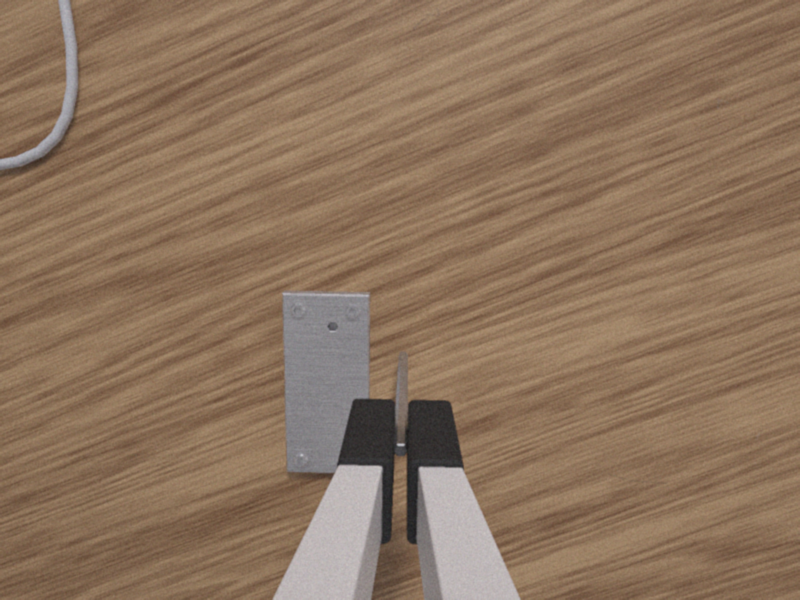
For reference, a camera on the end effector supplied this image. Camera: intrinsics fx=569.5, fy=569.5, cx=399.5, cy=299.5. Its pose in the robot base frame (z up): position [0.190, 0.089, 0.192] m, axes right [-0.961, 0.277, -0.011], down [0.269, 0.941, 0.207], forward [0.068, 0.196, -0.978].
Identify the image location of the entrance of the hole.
(332, 326)

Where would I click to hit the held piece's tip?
(403, 355)

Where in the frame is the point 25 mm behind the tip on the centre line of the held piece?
(402, 378)

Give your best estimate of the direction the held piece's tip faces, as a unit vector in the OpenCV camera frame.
[0.01, -0.18, 0.98]

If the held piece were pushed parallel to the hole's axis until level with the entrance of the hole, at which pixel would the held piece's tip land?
(403, 355)

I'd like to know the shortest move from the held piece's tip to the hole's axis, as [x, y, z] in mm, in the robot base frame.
[20.3, -16.2, 0.0]

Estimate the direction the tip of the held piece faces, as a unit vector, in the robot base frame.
[0.01, 0.03, -1.00]

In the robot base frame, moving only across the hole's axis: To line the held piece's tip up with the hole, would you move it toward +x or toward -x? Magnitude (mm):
+x, 20.3 mm

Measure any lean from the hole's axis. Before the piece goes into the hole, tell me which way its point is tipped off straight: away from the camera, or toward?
Away

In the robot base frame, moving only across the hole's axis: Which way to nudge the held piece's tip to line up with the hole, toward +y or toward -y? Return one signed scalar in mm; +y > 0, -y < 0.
-16.2

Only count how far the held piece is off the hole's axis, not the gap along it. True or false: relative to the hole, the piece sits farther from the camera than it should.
True

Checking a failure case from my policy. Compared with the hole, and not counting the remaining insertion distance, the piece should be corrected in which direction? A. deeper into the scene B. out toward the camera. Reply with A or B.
B

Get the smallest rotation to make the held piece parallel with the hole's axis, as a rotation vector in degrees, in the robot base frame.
[-2, 0, 0]
